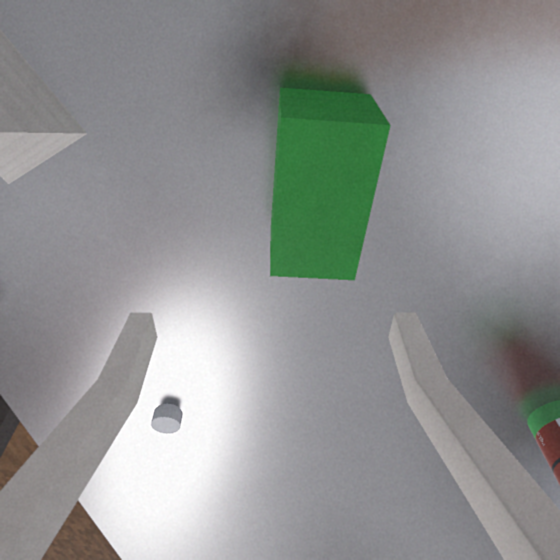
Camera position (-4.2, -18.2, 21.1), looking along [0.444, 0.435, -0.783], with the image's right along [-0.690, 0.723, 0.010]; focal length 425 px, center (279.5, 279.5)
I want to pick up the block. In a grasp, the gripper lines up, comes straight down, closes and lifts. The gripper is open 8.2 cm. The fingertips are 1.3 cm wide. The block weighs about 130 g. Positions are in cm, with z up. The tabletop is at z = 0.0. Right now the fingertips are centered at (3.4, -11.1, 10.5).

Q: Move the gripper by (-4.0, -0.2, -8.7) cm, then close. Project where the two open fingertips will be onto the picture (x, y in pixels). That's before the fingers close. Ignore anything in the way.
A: (240, 145) and (416, 146)

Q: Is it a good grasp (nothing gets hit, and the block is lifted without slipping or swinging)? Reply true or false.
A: true

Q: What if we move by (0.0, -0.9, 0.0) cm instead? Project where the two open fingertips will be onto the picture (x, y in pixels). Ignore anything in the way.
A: (133, 313) and (375, 313)

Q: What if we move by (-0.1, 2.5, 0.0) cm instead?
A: (214, 357) and (434, 357)
